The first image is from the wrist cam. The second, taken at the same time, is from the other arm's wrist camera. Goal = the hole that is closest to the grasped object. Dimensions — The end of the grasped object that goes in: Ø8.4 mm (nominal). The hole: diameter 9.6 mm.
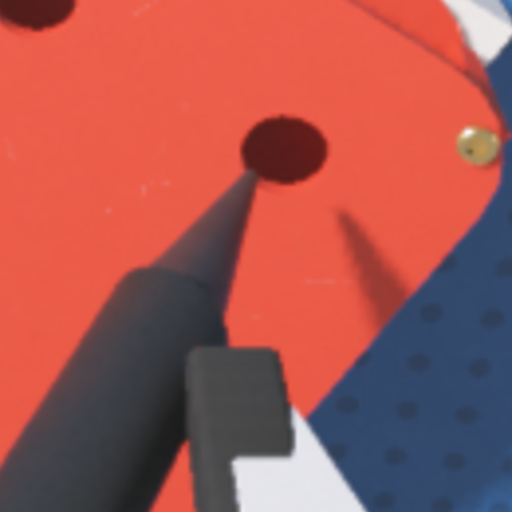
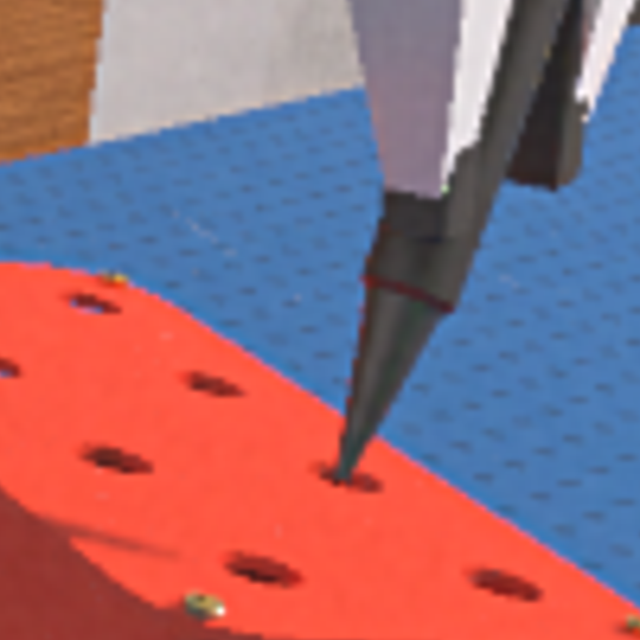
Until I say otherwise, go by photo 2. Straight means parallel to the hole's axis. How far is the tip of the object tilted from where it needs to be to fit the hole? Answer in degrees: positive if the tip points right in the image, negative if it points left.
-4°
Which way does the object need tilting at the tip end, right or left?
Right
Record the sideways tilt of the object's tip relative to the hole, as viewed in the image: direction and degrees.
Left, 4°
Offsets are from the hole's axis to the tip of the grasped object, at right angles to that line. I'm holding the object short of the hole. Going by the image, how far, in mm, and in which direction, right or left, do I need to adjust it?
6 mm, left
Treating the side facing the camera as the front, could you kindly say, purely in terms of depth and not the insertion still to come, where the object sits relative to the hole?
Behind it
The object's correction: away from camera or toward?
Toward the camera.
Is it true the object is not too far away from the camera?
No
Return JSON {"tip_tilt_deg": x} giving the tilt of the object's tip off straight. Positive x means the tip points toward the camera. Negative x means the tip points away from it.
{"tip_tilt_deg": 20}
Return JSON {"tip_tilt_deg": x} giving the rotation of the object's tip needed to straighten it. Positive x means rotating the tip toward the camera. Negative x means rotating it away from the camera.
{"tip_tilt_deg": -20}
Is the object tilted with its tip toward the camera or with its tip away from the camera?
It's tilted 20° with its tip toward the camera.
